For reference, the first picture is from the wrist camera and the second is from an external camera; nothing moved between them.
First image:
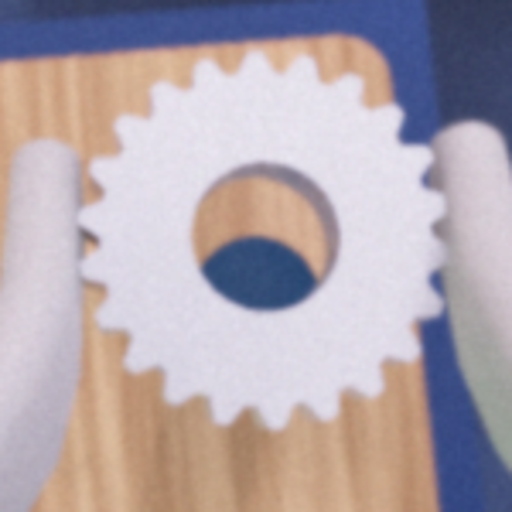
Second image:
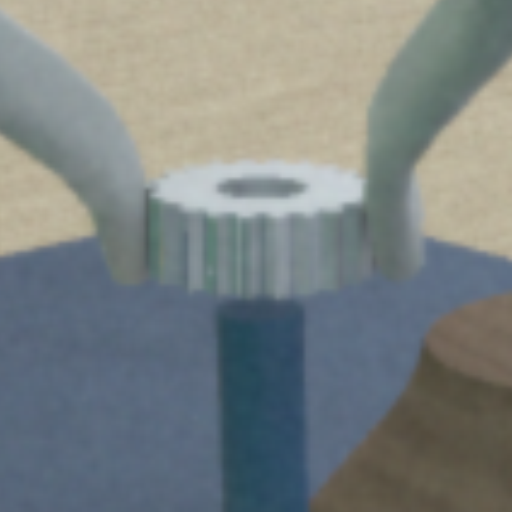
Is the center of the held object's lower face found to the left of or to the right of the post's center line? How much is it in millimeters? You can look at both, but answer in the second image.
0.5 mm right
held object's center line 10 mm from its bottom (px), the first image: (265,236)
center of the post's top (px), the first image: (256,301)
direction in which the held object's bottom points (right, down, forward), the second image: [-0.03, 0.95, 0.30]
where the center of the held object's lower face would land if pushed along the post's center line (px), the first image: (252,252)
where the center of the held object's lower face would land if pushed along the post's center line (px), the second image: (263,299)
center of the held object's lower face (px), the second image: (261,267)
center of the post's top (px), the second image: (259,308)

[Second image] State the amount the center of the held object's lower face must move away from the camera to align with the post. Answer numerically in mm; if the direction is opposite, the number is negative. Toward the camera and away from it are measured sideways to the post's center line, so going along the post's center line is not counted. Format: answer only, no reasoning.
-4.0
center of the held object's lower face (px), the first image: (255,248)
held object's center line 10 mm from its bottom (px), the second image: (261,190)
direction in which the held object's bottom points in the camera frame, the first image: [0.01, 0.22, 0.97]

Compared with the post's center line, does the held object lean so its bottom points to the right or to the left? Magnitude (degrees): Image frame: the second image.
1° left

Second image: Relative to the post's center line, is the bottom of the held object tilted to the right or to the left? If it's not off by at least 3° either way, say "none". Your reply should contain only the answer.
none
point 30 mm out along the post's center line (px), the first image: (279,273)

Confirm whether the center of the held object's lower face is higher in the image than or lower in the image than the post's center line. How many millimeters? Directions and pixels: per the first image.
4.1 mm higher

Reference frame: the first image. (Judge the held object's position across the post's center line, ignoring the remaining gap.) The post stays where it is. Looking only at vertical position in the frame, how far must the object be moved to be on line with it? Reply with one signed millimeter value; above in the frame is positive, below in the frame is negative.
-4.1 mm
